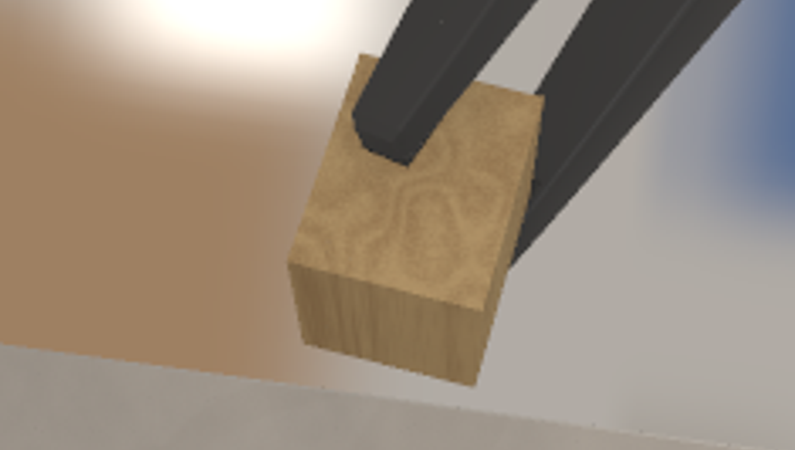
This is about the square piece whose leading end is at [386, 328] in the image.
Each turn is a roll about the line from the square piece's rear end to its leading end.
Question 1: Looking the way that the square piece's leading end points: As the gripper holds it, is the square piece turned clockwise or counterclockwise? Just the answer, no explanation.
counterclockwise
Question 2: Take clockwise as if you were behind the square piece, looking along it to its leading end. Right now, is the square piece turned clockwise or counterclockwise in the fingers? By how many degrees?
counterclockwise, 18°
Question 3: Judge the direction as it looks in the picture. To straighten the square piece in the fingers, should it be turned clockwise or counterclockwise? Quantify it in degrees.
counterclockwise, 18°
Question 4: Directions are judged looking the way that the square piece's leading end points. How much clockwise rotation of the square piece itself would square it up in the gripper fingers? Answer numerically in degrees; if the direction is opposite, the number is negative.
18
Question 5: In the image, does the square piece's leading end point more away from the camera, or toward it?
toward
